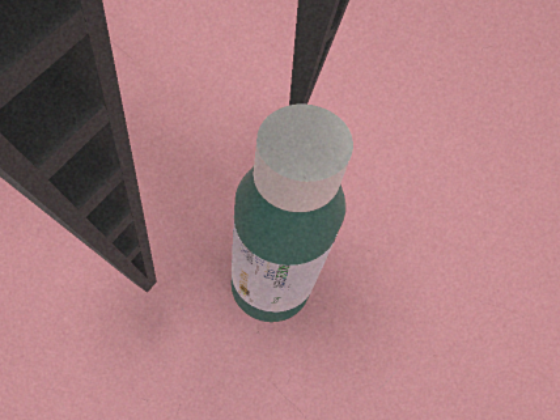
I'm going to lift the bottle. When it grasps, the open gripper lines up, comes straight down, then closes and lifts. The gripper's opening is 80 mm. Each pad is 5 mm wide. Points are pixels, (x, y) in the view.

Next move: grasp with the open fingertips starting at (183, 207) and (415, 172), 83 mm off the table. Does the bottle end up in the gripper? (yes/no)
yes
